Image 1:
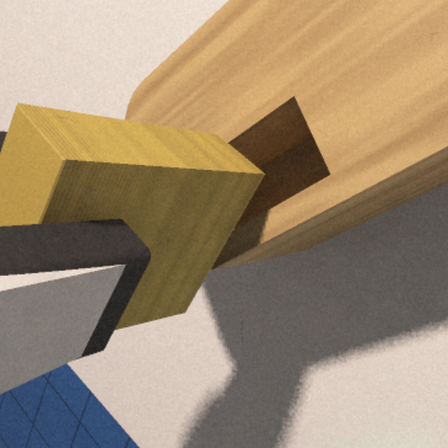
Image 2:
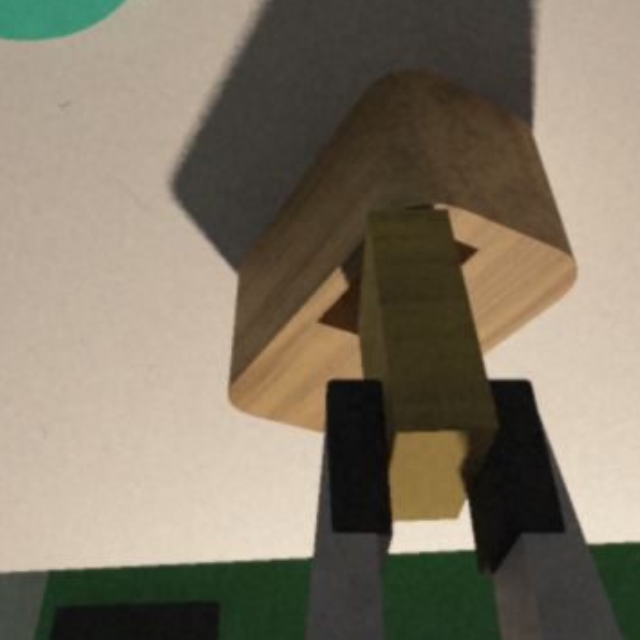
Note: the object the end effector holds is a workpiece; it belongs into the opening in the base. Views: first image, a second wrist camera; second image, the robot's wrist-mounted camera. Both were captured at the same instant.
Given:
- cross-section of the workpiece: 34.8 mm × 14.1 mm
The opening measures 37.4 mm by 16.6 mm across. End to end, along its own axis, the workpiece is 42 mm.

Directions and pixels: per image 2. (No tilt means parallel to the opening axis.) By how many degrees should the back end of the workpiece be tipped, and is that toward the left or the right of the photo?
2°, toward the left.
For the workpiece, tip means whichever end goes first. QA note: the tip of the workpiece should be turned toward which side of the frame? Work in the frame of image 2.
Right
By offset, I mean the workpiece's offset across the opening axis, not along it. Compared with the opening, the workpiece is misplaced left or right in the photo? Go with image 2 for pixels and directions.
Right
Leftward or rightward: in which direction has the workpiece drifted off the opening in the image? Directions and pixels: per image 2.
Rightward
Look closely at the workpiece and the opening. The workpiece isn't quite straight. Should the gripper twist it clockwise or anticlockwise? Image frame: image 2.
clockwise
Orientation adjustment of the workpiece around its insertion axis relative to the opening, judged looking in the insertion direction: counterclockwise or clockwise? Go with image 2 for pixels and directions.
clockwise
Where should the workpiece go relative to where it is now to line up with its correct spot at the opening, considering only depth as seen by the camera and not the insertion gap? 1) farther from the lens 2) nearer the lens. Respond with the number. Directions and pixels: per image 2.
1
